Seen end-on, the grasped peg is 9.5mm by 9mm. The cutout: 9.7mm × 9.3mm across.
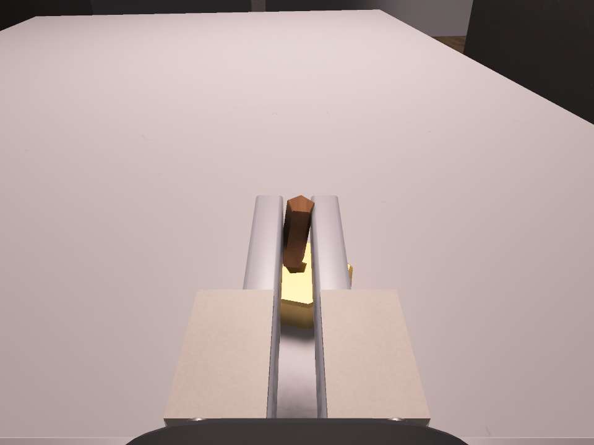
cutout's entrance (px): (296, 266)
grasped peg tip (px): (291, 259)
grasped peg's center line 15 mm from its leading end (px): (296, 232)
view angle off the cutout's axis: 51.4°
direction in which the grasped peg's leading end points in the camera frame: [-0.12, 0.71, 0.70]
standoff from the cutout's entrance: 25.8 mm
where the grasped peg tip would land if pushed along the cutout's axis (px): (292, 309)
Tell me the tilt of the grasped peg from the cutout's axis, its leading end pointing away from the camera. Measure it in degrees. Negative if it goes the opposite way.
+11.8
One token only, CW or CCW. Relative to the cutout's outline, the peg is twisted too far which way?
CW
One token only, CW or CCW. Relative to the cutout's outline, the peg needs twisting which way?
CCW
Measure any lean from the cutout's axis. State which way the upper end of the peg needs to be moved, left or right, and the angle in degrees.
Left, 6.8 degrees
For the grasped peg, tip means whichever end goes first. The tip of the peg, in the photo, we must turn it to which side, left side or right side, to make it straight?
right
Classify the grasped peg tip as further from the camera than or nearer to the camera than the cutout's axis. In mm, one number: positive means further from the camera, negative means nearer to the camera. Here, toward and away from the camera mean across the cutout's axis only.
-28.0
